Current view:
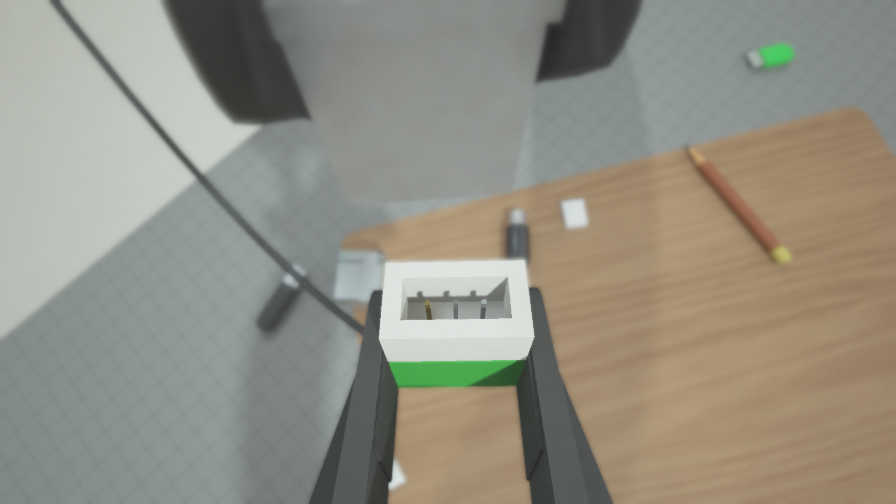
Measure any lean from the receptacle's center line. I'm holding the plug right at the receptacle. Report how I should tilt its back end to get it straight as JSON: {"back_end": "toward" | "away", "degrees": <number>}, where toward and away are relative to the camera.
{"back_end": "away", "degrees": 7}
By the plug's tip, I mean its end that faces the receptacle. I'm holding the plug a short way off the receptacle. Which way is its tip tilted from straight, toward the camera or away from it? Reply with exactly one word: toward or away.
away
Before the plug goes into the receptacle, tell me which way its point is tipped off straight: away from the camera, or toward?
Away
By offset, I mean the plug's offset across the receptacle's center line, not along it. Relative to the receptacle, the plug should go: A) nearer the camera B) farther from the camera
A
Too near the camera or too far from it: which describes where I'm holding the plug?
Too far from it.
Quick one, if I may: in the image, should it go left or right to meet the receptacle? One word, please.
right
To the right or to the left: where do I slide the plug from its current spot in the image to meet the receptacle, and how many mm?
To the right, 2.5 mm
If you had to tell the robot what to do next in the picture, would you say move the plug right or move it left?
I'd say move it right.
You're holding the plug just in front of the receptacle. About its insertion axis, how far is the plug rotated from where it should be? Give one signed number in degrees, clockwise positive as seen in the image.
-4°
